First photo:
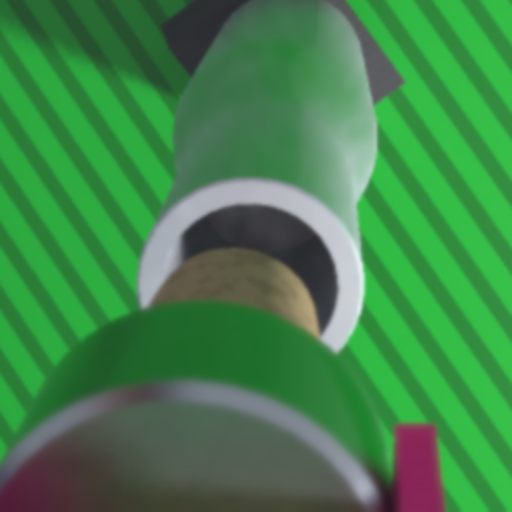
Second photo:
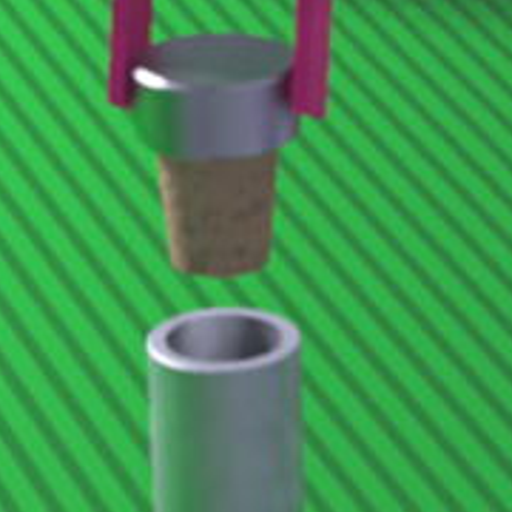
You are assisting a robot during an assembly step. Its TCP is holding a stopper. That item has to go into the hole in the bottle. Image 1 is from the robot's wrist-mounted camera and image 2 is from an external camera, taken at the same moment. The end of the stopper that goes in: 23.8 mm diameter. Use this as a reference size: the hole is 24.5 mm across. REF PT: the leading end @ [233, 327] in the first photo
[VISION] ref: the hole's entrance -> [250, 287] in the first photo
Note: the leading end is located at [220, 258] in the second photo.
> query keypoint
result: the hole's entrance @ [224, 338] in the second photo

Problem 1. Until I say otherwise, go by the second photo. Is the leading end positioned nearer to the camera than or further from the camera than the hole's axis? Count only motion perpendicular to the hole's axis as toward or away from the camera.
nearer

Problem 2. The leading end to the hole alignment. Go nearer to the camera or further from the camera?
further

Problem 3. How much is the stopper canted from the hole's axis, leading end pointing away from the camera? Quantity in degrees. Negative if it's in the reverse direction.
0
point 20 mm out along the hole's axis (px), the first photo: [238, 360]
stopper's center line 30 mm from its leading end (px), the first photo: [201, 487]
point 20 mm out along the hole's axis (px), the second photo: [221, 248]
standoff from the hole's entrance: 19.3 mm
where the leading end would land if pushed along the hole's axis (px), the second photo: [223, 346]
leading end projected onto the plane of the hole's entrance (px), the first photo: [245, 262]

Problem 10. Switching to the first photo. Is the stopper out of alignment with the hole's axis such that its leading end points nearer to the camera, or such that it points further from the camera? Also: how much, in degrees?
0 deg
